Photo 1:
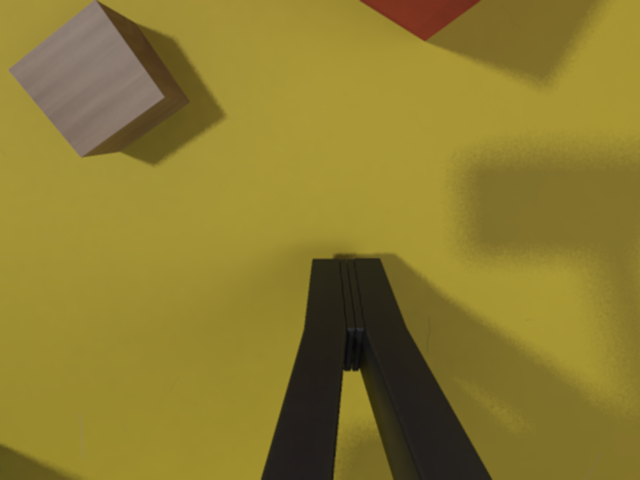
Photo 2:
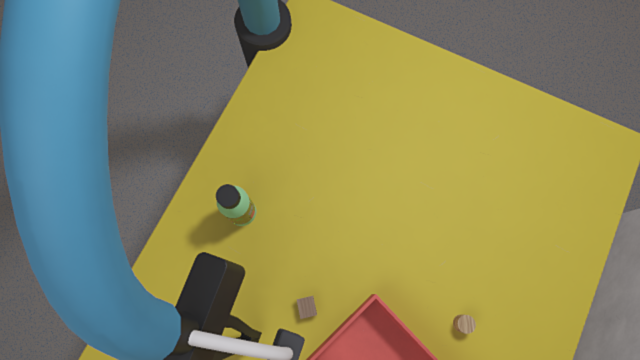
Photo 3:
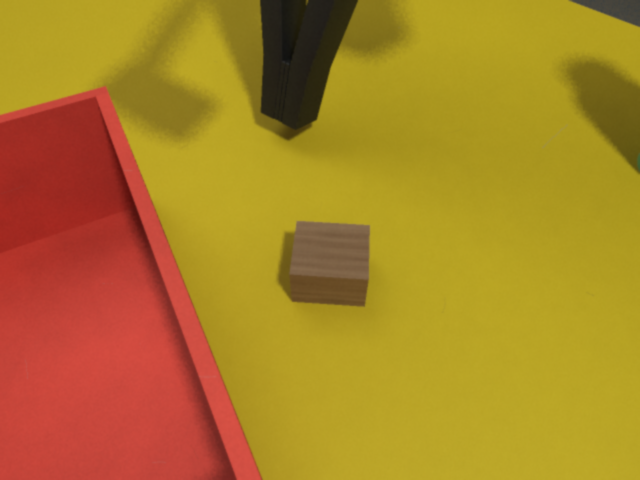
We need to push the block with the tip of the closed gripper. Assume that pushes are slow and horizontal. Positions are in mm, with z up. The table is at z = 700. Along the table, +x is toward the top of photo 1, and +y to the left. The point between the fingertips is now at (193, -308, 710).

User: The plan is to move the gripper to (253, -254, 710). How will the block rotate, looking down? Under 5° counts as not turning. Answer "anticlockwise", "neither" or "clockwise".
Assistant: anticlockwise
